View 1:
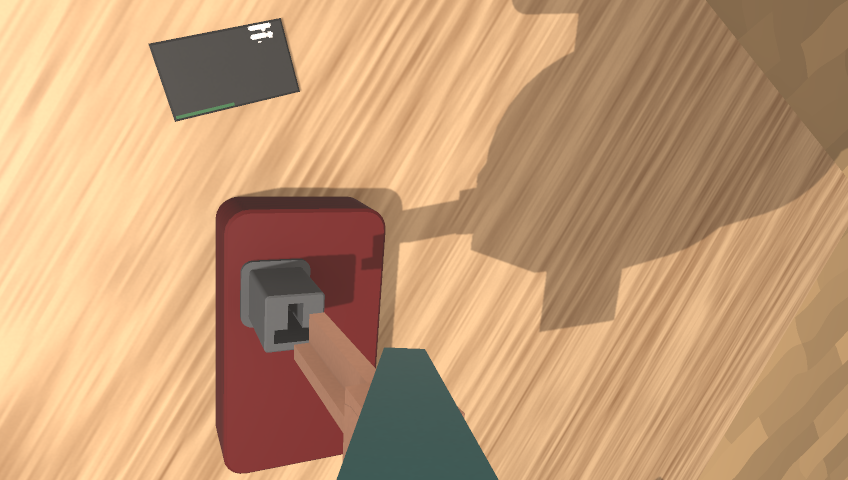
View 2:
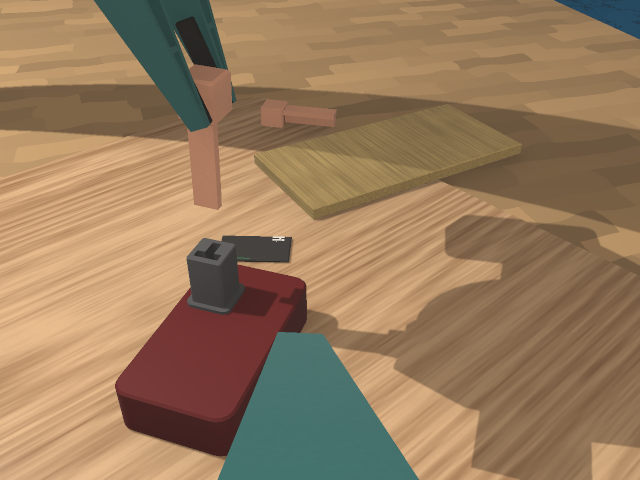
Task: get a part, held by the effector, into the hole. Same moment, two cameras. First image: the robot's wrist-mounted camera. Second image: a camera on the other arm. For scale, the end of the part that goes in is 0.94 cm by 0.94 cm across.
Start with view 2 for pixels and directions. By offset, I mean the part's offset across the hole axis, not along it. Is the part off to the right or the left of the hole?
It's off to the right.
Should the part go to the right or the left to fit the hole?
It should go to the left.
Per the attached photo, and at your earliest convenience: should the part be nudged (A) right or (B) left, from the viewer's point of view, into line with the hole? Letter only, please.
B
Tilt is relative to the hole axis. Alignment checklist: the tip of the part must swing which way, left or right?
right
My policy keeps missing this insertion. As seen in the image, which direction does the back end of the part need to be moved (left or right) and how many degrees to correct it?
Left, 2.0 degrees
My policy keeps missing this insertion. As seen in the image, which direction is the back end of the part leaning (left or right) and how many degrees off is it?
Right, 2.0 degrees
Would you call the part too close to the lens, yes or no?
No
